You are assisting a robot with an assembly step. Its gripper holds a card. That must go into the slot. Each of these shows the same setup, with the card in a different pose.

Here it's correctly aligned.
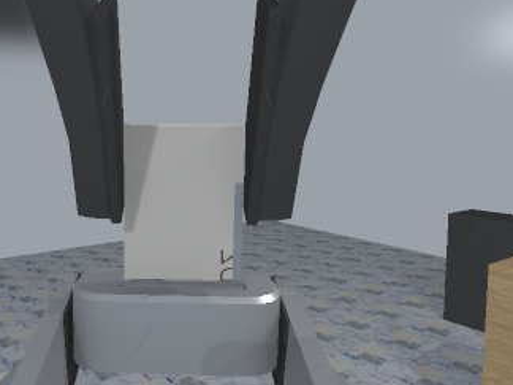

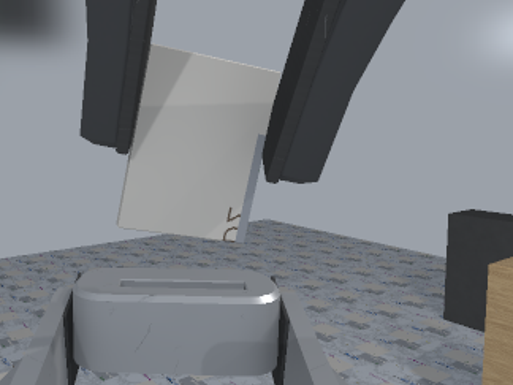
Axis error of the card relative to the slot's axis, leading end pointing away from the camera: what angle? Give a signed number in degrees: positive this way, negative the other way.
-1

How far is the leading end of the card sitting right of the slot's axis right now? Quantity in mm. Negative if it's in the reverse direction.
-0.4

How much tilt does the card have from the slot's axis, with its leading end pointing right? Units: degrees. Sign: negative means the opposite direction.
-10

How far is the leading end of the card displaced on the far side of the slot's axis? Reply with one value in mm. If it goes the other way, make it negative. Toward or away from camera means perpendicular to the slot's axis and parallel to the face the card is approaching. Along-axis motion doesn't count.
-11.0
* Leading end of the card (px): (181, 234)
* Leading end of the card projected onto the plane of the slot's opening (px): (180, 305)
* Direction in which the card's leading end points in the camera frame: [-0.19, 0.97, 0.13]

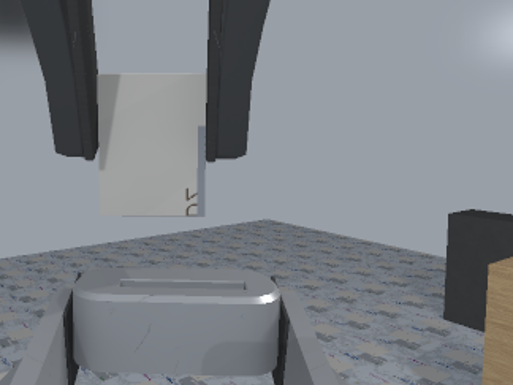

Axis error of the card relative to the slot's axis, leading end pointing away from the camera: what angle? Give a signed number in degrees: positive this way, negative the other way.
0

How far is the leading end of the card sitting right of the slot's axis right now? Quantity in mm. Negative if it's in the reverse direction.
-6.7

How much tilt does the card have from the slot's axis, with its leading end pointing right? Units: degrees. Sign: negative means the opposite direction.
0

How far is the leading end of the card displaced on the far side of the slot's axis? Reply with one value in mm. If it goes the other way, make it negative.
12.5
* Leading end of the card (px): (152, 215)
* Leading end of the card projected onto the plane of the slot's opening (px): (152, 264)
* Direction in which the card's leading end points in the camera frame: [0.00, 0.99, 0.15]

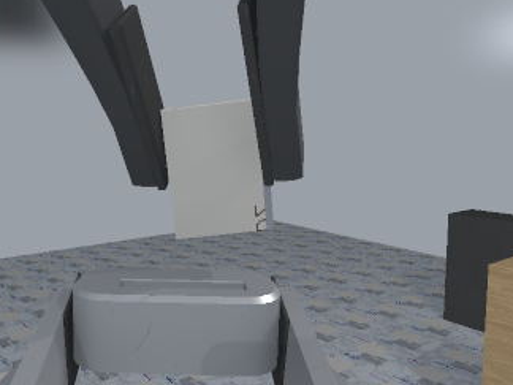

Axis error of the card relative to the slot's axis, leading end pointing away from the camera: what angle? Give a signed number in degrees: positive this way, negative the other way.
4

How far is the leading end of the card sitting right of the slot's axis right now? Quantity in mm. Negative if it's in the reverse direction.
9.2

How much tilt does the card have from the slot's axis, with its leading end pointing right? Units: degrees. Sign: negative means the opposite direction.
7

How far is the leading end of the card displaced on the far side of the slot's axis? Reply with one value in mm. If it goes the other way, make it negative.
20.6
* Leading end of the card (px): (224, 233)
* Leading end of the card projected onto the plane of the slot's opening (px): (223, 255)
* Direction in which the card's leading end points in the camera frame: [0.12, 0.97, 0.19]

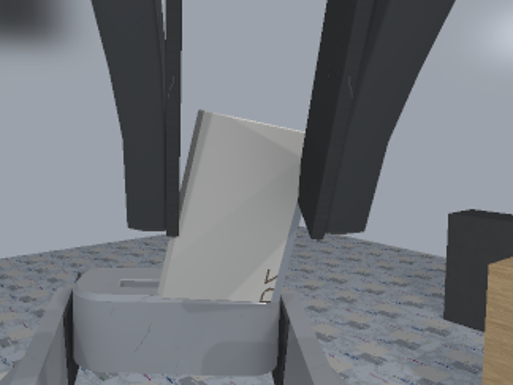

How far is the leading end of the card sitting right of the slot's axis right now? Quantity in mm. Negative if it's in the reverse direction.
7.3

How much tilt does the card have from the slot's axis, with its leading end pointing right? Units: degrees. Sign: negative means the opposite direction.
-12

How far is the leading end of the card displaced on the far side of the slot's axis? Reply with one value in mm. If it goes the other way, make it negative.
-13.6
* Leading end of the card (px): (220, 298)
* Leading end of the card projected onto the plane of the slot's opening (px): (219, 313)
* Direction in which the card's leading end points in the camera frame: [-0.21, 0.97, 0.15]

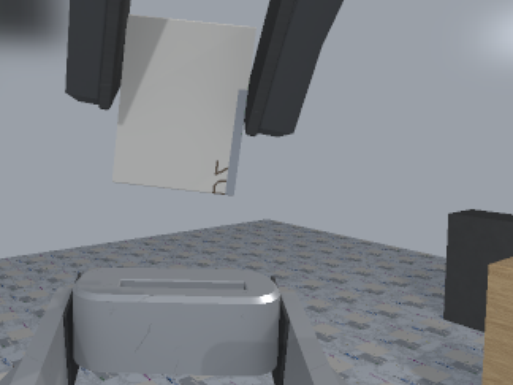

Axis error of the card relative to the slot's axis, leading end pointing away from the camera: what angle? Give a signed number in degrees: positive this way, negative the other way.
1

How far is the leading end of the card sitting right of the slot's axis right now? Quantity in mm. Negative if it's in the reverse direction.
-2.1

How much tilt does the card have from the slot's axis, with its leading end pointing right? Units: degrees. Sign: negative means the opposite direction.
-6

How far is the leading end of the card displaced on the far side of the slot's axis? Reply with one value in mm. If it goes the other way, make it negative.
-2.5
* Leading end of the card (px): (172, 188)
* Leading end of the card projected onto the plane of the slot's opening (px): (171, 288)
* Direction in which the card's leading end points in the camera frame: [-0.10, 0.98, 0.16]

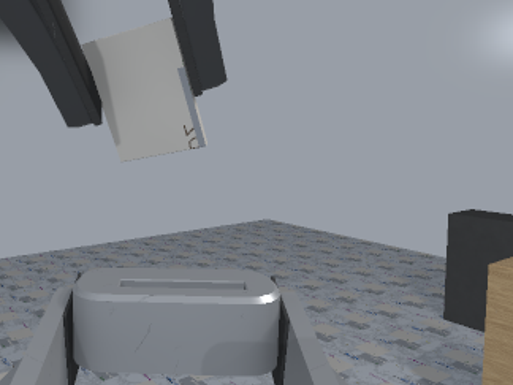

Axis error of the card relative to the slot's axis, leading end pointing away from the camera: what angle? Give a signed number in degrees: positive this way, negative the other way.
12

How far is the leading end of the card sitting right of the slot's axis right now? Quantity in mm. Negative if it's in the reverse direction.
-4.7

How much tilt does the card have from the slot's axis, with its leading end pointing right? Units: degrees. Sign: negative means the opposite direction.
17

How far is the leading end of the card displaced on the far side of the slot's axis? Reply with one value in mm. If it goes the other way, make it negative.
29.1
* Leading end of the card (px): (163, 153)
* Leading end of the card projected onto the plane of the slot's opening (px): (162, 243)
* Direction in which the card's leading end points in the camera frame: [0.29, 0.90, 0.32]
